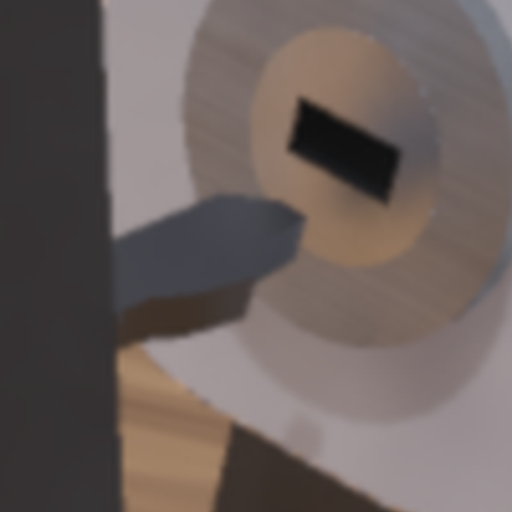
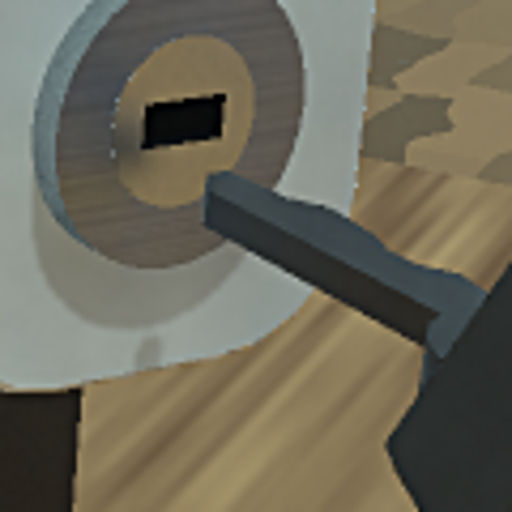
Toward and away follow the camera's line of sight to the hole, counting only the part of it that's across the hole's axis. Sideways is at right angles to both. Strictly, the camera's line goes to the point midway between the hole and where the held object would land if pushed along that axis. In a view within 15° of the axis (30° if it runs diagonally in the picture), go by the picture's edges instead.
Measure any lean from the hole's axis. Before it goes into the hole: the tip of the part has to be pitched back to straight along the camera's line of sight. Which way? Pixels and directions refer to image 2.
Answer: Toward the lens
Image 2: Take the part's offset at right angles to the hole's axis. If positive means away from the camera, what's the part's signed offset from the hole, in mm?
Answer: +1 mm
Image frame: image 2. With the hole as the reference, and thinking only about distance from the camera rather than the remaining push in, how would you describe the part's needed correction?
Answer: Closer to the camera
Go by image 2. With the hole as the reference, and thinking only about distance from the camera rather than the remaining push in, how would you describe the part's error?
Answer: Further from the camera than the target
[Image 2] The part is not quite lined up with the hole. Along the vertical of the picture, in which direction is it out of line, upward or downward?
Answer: Downward
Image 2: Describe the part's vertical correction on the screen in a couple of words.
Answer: Move it up
